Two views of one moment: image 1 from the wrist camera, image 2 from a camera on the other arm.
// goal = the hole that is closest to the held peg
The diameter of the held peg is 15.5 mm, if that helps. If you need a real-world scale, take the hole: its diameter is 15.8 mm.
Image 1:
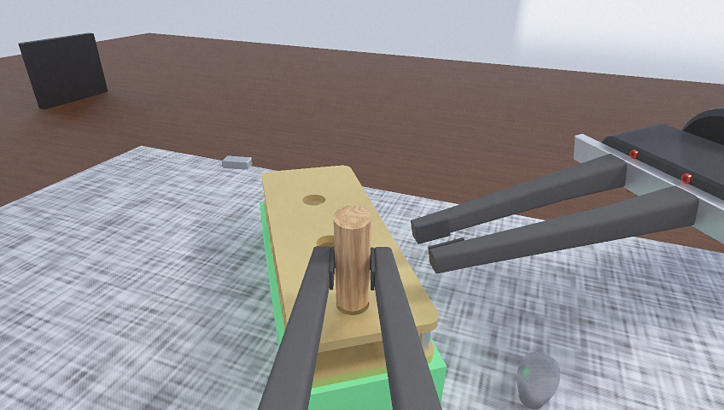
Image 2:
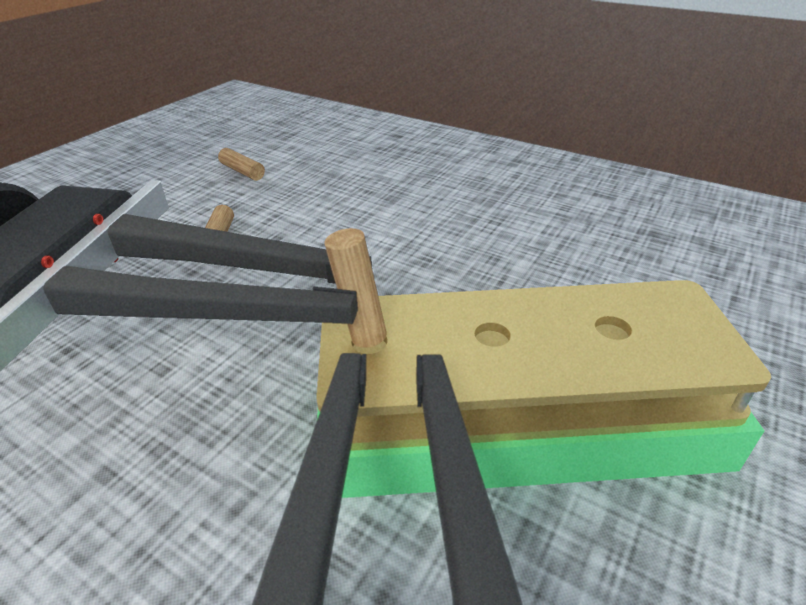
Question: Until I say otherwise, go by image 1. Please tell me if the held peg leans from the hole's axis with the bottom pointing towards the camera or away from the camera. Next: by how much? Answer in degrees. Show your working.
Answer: Bottom at (352, 298)
30 mm back along its center line: (352, 251)
If it were straight, that would be at (353, 245)
The difference has a component of 5.6 px towards the camera
At about 1.28 px/mm, that's 5.6 / 1.28 = 4.4 mm
Its tail end leans asin(4.4 / 30) = 8° that way, so its bottom points away from the camera
=> away, 8°
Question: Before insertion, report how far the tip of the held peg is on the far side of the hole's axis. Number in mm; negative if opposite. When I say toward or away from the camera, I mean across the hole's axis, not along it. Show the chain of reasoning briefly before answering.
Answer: Image 1: bottom at (352, 298), hole at (352, 303)
Image 2: bottom at (369, 335), hole at (369, 341)
Let g be the gap along the axis, d the offset away from image 1's camera, and s the offset to the right in image 1
s ≈ -0.1 mm
In image 1 it looks 2.5 mm out along the axis: 0.76 g + 0.65 d = 2.5
In image 2 it looks 0.0 mm across the axis (right is positive): 0.96 d - 0.28 s = 0.0
Solving: g = 3.3 mm, d = 0.0 mm
=> 0.0
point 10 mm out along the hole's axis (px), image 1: (352, 286)
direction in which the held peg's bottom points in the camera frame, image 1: [-0.01, 0.80, 0.60]
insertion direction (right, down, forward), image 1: [-0.02, 0.88, 0.48]
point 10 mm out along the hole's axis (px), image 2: (368, 323)
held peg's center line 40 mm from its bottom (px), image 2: (349, 258)
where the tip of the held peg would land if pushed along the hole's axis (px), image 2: (369, 341)
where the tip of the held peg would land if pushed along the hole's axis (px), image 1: (352, 303)
